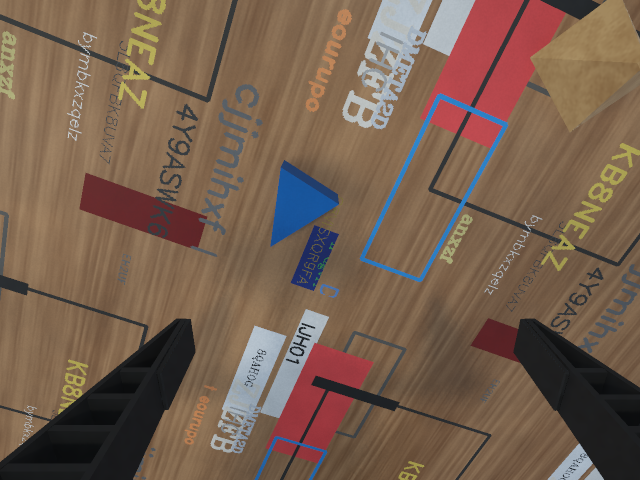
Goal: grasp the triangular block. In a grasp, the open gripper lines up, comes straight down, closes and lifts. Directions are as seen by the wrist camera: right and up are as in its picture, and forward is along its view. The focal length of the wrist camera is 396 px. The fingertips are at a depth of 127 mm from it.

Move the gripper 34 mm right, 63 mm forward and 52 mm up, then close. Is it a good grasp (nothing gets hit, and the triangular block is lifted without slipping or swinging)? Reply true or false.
false

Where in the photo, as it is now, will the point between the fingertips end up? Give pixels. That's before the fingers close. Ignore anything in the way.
[414, 194]

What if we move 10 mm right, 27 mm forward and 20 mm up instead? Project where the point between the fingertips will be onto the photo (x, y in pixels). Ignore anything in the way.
[374, 268]

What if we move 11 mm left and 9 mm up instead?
[319, 308]
